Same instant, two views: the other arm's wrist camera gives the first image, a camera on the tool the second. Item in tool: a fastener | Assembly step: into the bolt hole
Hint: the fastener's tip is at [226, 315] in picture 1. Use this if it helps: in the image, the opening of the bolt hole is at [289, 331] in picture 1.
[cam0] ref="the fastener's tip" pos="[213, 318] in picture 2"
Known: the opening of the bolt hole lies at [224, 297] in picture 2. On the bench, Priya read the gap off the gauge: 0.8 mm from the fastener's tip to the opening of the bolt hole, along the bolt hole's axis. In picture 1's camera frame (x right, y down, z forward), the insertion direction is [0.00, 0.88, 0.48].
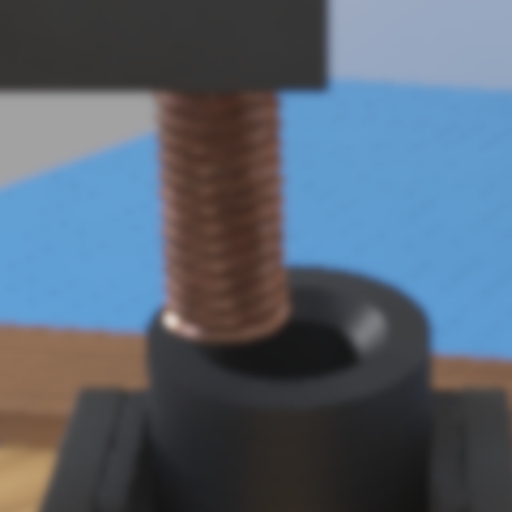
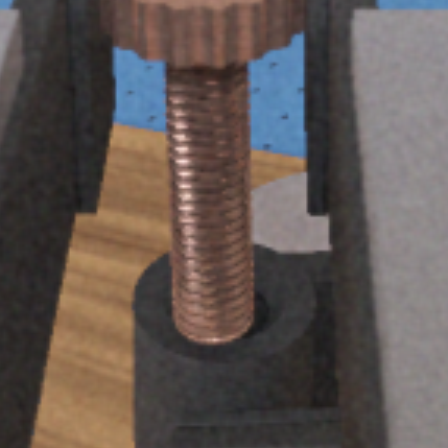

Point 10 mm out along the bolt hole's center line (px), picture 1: [285, 190]
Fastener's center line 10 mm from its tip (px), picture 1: [221, 172]
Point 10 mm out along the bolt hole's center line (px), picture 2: [225, 215]
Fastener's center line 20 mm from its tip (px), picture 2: [208, 145]
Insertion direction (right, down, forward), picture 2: [-0.02, 0.92, 0.38]
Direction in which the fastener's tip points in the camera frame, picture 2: [0.01, 0.93, 0.38]
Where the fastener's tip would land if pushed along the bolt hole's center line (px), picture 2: [213, 324]
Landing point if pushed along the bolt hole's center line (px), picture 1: [226, 326]
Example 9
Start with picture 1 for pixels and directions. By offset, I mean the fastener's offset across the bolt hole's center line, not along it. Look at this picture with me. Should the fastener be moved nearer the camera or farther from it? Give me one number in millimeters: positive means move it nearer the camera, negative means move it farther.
+0.9 mm
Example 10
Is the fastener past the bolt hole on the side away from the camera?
Yes
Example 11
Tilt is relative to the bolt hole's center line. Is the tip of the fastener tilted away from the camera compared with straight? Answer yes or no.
no
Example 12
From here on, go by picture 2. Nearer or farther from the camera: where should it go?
farther
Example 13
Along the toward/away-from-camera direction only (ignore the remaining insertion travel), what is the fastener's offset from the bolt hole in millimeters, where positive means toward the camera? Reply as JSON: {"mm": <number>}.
{"mm": 3.9}
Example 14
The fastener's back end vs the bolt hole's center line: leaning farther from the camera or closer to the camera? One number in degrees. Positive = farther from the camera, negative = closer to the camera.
0
